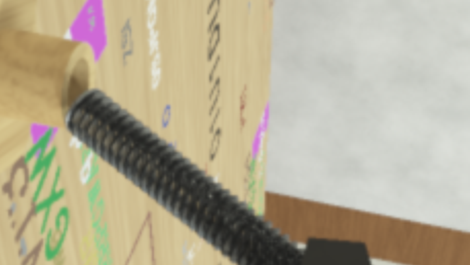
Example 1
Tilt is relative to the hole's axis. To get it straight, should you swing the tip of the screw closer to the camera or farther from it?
closer

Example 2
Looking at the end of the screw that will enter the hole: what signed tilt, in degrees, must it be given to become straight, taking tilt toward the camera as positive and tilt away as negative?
13°

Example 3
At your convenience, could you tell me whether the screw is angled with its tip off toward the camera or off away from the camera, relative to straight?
Away

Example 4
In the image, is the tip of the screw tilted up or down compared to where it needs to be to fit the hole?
up

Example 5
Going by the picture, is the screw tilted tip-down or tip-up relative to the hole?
tip-up

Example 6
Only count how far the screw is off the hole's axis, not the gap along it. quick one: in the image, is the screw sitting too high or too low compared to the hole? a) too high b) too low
b

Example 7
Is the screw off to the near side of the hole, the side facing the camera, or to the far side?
near
